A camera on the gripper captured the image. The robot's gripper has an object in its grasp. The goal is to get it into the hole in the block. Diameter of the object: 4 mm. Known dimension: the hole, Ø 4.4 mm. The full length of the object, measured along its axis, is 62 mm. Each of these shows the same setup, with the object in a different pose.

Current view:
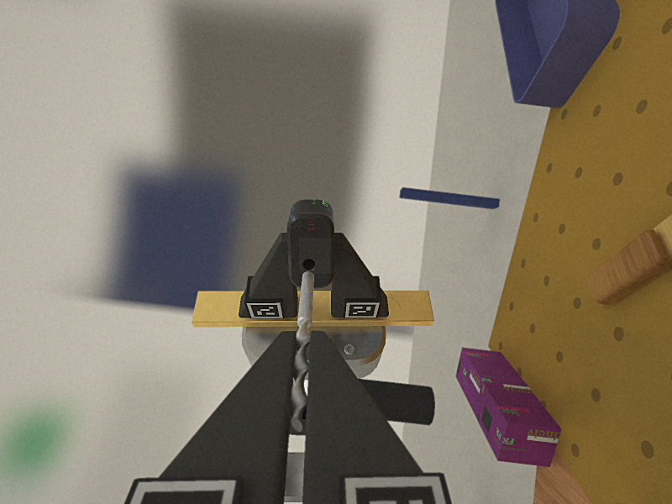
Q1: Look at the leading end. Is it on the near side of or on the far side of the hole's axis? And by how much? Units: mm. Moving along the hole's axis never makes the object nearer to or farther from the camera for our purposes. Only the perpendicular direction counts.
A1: 0 mm

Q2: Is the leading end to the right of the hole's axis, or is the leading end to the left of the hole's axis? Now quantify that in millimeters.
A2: 0 mm
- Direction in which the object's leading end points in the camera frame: [-0.03, -0.41, 0.91]
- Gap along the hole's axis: 9 mm

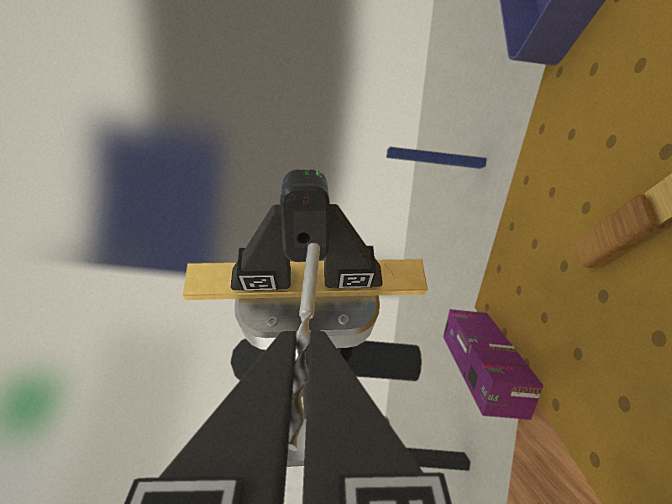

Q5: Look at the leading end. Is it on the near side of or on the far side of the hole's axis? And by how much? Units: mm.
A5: 3 mm to the near side

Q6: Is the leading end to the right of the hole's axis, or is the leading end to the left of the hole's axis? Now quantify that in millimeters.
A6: 3 mm right
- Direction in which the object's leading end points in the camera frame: [0.03, -0.69, 0.72]
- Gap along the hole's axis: 10 mm

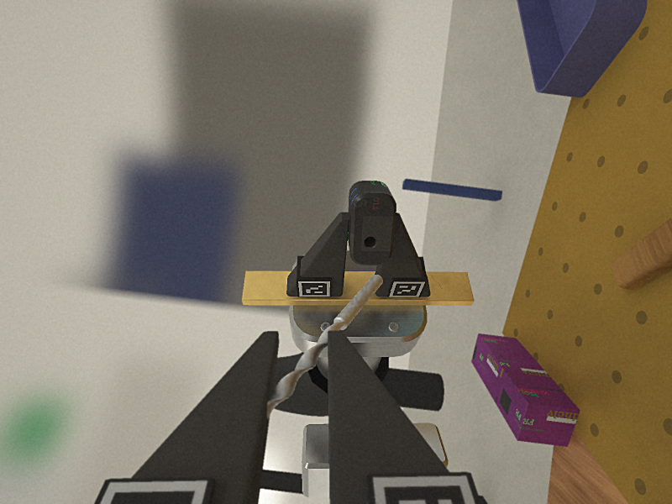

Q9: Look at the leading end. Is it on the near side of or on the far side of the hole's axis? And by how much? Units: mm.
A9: 3 mm to the far side

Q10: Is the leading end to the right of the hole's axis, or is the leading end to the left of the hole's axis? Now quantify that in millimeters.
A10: 1 mm left
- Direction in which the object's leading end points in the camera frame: [0.46, -0.39, 0.80]
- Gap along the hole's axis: 22 mm

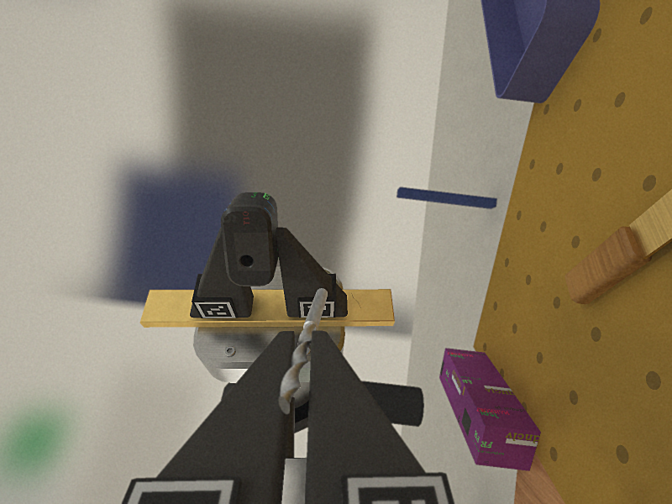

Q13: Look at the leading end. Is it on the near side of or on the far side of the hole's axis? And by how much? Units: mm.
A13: 5 mm to the far side

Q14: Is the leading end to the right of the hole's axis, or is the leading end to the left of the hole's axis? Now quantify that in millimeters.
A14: 27 mm right
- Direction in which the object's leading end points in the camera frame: [0.08, -0.24, 0.97]
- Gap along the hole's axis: 3 mm

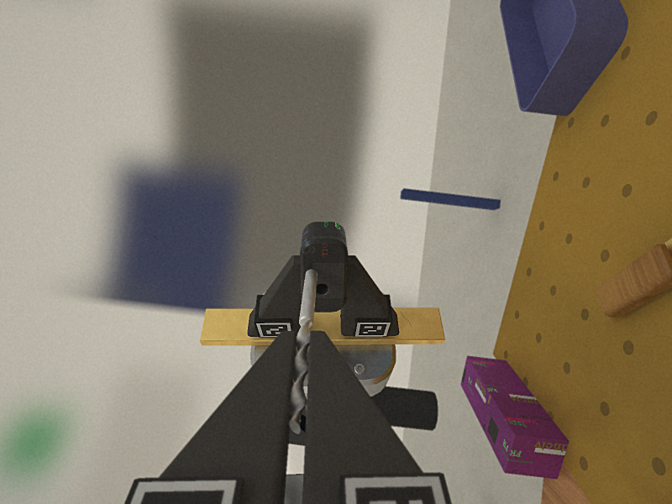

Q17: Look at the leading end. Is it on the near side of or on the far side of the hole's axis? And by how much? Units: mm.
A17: 8 mm to the near side

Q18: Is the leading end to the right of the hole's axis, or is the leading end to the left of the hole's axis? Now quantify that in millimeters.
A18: 4 mm left
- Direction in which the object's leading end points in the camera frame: [-0.01, -0.43, 0.90]
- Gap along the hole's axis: 3 mm

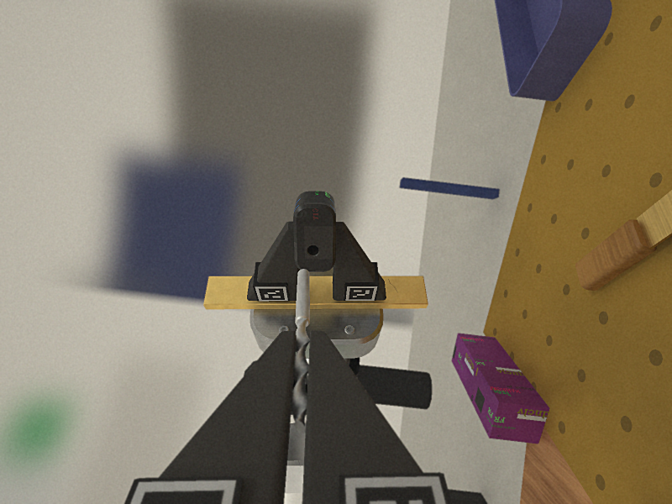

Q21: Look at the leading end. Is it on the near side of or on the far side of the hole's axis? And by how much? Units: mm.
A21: 3 mm to the near side

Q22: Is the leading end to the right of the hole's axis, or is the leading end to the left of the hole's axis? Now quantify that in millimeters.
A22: 3 mm left
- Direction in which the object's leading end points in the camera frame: [-0.06, -0.44, 0.90]
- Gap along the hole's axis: 24 mm

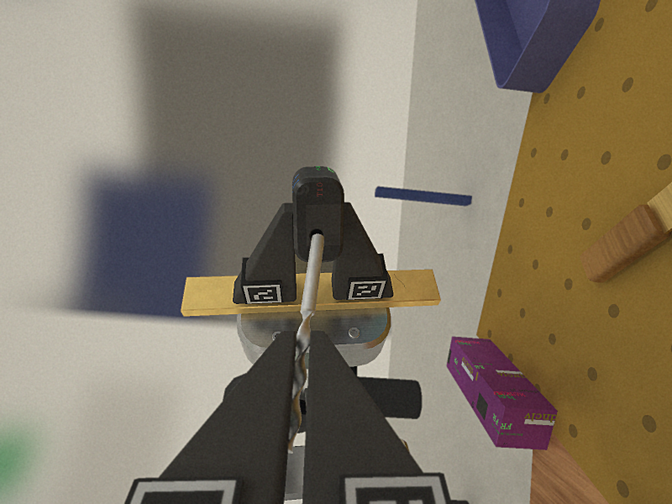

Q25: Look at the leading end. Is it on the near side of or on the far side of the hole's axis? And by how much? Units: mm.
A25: 1 mm to the near side

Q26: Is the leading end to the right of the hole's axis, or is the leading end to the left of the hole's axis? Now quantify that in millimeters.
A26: 0 mm
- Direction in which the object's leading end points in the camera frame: [0.08, -0.77, 0.63]
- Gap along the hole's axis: 5 mm

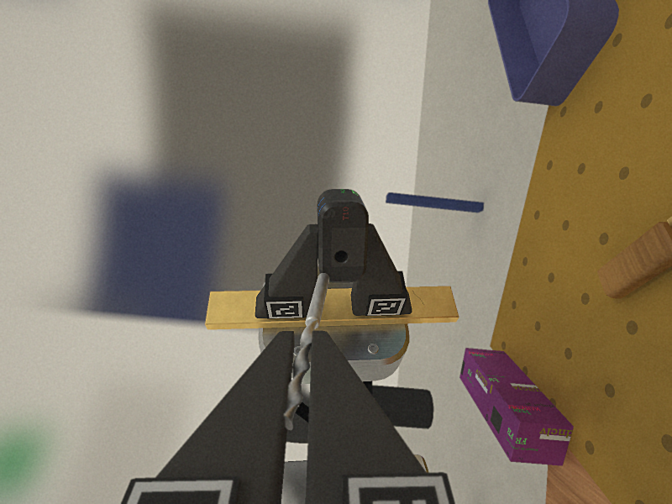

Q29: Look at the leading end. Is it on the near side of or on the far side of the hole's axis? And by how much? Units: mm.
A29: 6 mm to the far side

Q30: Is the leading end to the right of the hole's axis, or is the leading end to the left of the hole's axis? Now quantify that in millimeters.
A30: 7 mm left
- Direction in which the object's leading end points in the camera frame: [0.09, -0.40, 0.91]
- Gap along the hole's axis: 2 mm
